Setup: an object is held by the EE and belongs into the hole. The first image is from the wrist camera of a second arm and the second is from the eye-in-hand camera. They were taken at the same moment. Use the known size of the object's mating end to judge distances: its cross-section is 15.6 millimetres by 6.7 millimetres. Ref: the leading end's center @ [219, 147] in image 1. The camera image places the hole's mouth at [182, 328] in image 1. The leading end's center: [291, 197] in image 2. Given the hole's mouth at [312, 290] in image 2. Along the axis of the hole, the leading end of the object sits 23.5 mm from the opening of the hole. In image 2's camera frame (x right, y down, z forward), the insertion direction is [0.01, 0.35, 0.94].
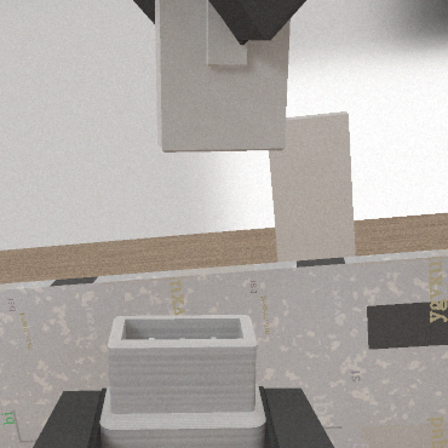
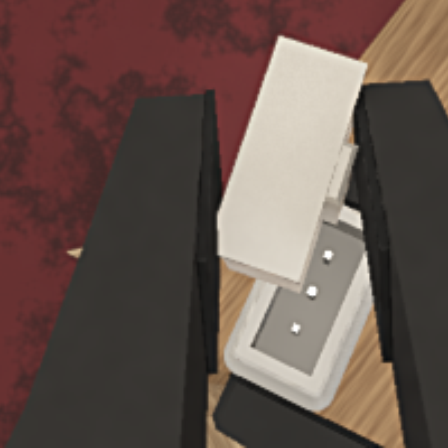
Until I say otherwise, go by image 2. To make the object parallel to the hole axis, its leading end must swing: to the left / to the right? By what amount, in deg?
0 degrees
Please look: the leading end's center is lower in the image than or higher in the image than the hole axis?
Higher
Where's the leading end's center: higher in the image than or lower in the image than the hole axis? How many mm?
Higher, 6 mm
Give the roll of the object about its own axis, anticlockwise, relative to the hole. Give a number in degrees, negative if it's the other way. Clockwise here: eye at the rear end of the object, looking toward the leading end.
7
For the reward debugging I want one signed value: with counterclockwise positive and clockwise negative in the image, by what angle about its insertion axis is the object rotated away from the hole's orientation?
7°
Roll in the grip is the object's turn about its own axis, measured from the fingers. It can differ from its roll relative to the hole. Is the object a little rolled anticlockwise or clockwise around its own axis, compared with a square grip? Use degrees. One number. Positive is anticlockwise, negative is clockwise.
-22
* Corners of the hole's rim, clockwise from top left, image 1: [125, 319], [239, 318], [243, 338], [121, 339]
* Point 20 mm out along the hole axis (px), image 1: [181, 181]
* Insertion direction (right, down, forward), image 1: [-0.01, 0.94, 0.34]
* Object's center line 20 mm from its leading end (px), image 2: [289, 160]
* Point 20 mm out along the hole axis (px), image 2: [312, 273]
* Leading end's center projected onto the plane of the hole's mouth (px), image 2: [294, 228]
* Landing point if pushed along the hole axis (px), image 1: [217, 315]
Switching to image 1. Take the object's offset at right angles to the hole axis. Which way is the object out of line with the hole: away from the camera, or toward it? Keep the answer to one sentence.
It is out of line away from the camera.
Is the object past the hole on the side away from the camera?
Yes
